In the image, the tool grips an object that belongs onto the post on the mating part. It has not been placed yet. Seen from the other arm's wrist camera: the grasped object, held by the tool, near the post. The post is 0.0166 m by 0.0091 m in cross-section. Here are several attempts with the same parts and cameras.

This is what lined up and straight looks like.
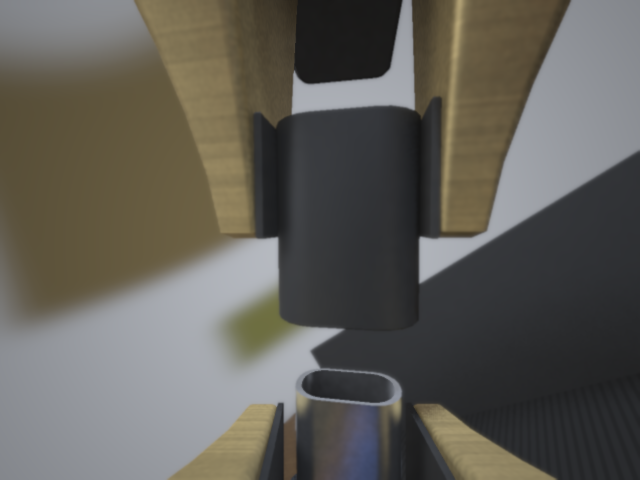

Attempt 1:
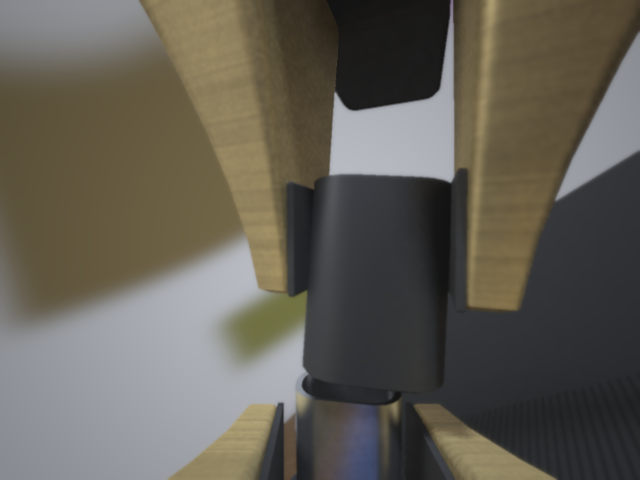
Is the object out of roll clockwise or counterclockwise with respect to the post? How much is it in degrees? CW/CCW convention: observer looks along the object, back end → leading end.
5 deg counterclockwise
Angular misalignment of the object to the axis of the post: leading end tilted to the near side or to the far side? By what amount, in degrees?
5 deg to the near side
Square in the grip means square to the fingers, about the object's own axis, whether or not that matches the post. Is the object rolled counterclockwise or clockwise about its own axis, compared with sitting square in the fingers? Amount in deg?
16 deg counterclockwise
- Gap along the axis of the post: 3 mm

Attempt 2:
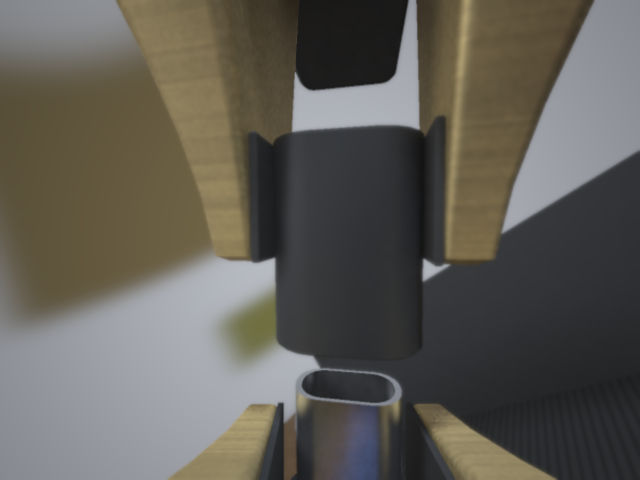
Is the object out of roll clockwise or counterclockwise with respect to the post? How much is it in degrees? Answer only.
1 deg counterclockwise
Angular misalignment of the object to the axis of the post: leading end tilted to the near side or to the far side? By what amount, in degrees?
0 deg
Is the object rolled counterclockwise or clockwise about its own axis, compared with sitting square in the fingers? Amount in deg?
2 deg counterclockwise
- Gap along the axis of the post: 8 mm

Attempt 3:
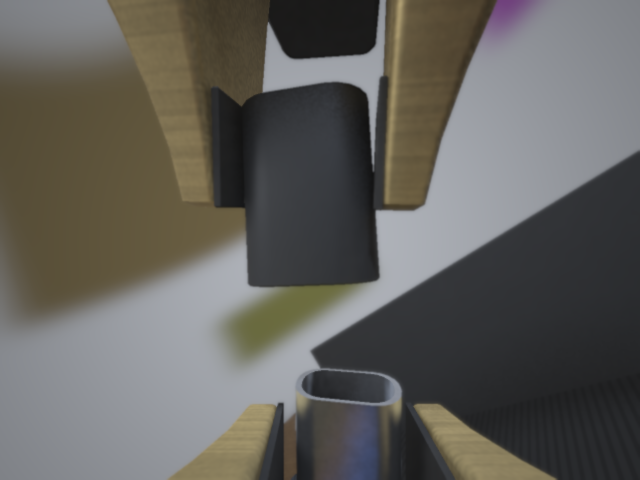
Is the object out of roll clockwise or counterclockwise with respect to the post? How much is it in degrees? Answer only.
0 deg
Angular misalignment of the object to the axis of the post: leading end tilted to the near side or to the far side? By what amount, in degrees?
6 deg to the near side
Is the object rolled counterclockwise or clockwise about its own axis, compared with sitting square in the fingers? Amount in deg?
0 deg
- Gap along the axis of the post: 16 mm

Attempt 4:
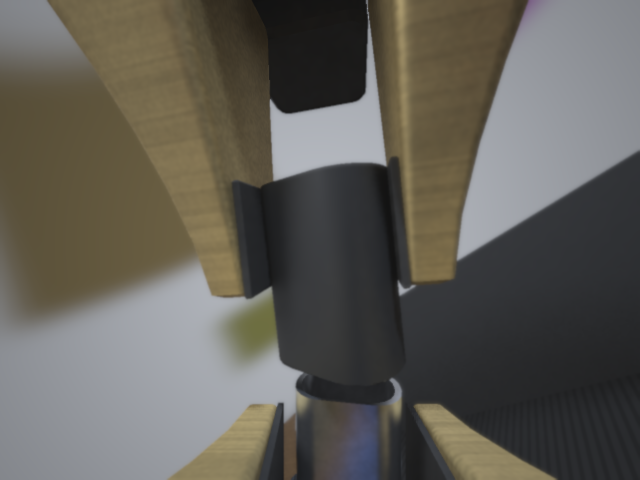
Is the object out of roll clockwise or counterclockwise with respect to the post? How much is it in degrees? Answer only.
29 deg clockwise
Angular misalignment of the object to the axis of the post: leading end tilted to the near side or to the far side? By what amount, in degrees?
0 deg
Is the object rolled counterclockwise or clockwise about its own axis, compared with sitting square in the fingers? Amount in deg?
29 deg clockwise
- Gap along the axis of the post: 4 mm

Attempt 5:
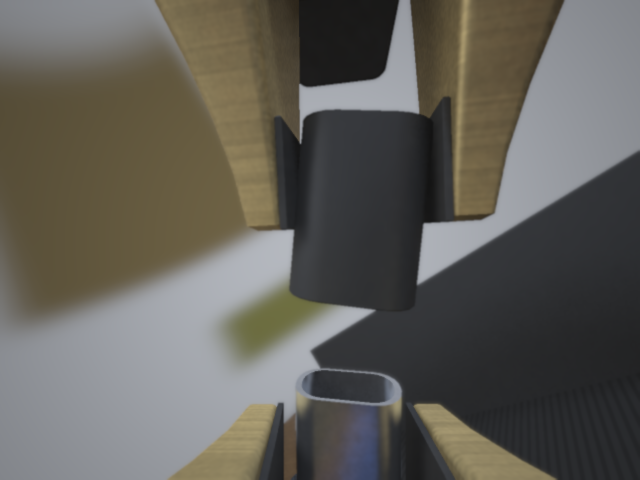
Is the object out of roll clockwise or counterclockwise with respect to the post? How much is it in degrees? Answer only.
1 deg counterclockwise
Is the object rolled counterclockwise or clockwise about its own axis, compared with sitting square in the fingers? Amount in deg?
0 deg
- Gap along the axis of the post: 13 mm

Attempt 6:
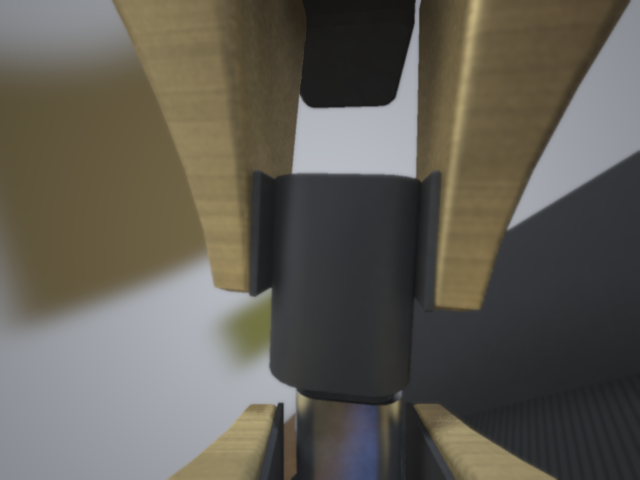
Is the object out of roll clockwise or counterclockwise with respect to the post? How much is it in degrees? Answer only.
3 deg counterclockwise
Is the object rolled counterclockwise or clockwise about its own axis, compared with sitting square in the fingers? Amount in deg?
3 deg counterclockwise
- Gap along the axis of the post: 3 mm

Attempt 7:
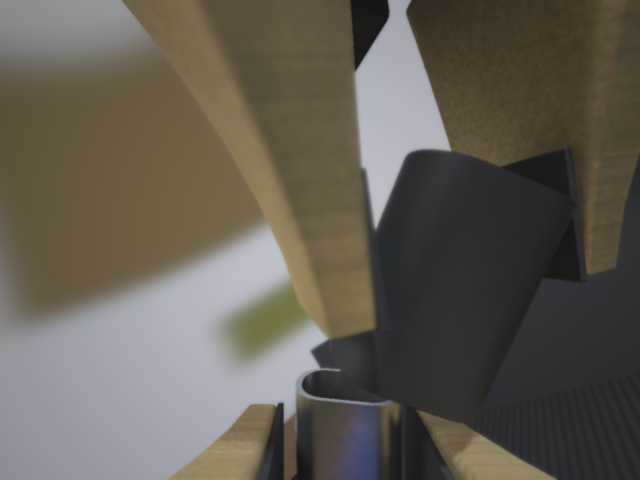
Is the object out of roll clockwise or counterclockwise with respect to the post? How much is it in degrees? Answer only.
13 deg counterclockwise
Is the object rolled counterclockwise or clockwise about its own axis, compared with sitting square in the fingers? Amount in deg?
14 deg clockwise
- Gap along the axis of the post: 4 mm
